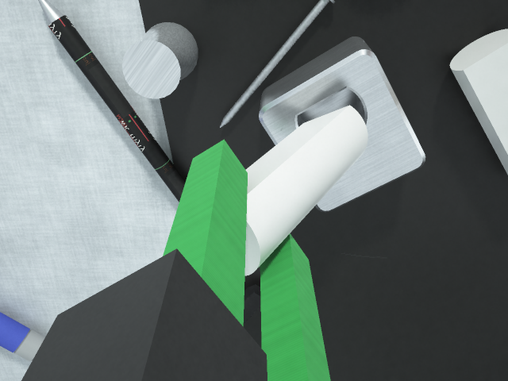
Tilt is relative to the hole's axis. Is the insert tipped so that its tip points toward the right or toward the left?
Its tip points toward the right.
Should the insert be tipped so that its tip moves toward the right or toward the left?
Its tip should move toward the left.
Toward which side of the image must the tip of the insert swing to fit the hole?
Left
